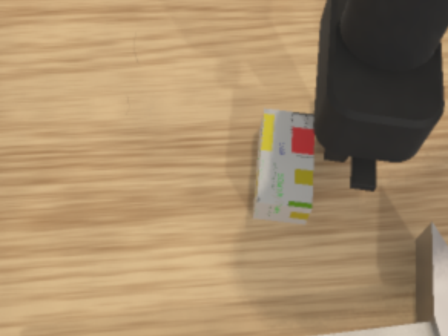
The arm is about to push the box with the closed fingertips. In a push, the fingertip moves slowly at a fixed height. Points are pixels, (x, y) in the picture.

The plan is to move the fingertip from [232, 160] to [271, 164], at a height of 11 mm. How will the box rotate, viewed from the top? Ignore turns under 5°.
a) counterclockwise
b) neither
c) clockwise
b
